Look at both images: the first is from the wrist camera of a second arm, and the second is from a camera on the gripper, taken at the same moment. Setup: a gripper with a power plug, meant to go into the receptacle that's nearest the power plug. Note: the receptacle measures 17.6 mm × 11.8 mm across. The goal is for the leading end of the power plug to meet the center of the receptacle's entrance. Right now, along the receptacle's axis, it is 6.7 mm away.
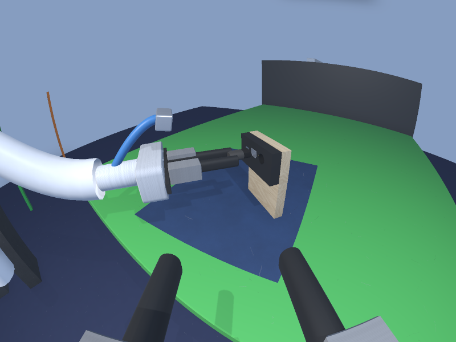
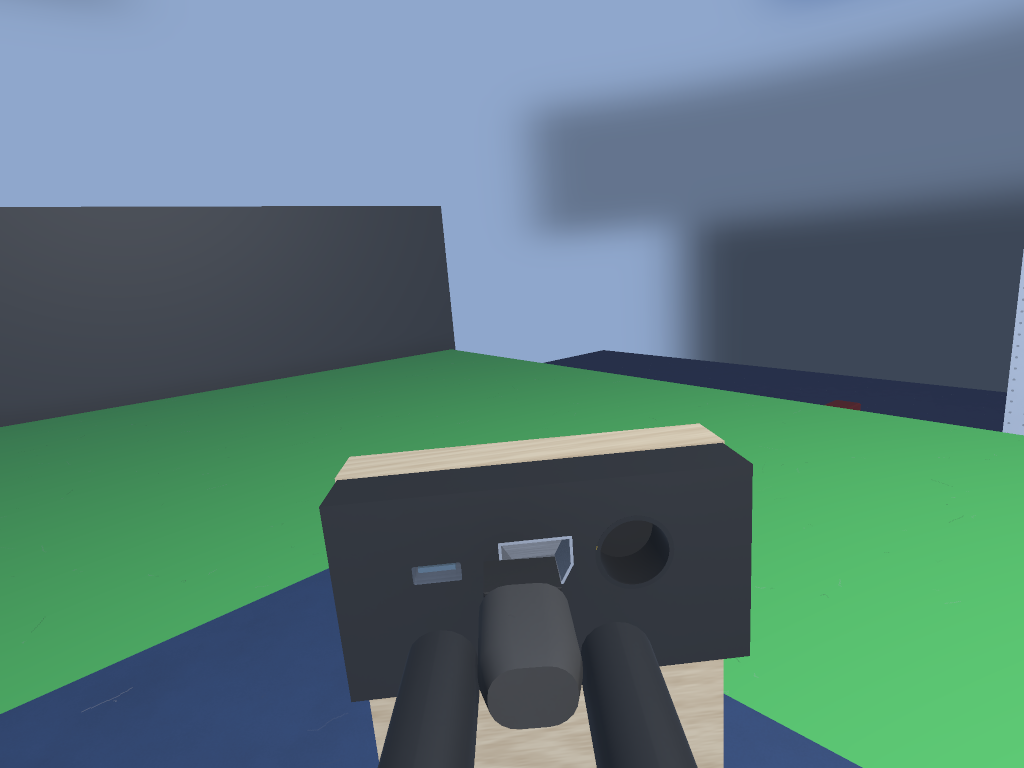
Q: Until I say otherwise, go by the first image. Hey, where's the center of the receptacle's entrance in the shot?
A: (253, 153)
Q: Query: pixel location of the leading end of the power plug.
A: (249, 152)
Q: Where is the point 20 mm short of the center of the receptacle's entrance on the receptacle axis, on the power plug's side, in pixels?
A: (243, 155)
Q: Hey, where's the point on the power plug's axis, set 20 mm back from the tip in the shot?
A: (238, 154)
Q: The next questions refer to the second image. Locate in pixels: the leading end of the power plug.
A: (520, 579)
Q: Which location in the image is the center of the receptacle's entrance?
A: (536, 563)
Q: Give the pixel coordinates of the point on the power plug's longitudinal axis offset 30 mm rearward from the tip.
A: (529, 666)
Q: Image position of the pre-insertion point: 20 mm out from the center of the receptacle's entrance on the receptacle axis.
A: (546, 610)
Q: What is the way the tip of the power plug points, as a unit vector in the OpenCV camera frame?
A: [-0.05, -0.20, 0.98]
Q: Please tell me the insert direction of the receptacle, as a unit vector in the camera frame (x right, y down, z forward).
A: [-0.06, -0.21, 0.98]
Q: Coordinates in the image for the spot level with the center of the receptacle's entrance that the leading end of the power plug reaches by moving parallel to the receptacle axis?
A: (518, 565)
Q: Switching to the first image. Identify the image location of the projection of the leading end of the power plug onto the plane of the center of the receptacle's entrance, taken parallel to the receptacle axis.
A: (252, 152)
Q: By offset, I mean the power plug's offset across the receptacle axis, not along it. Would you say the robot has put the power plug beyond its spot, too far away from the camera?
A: Yes
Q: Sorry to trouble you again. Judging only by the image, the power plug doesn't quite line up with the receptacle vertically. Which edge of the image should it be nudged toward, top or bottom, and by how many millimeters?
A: Bottom, 2.1 mm
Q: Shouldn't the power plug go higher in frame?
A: No
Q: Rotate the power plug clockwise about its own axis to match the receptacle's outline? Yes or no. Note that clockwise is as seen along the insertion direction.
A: no
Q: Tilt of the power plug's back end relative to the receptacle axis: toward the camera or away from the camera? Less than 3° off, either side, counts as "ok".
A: ok
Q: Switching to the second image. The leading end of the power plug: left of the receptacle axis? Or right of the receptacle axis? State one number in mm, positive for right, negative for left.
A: -4.8
